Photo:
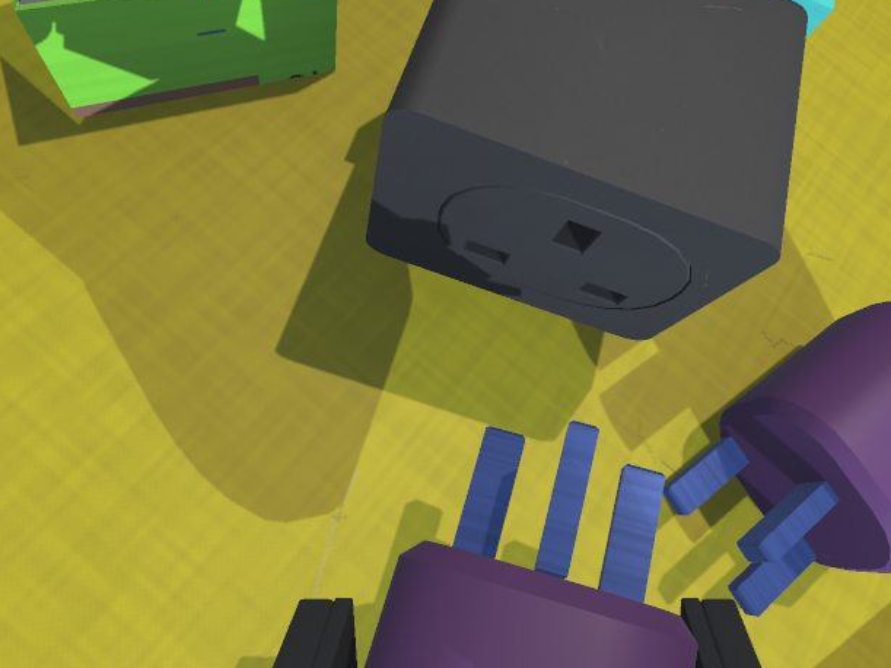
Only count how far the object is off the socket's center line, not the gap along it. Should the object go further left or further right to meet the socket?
left

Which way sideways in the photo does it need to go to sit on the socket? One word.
left

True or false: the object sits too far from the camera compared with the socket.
False

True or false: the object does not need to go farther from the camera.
False

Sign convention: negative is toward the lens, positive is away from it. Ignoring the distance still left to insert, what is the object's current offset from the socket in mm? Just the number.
-1
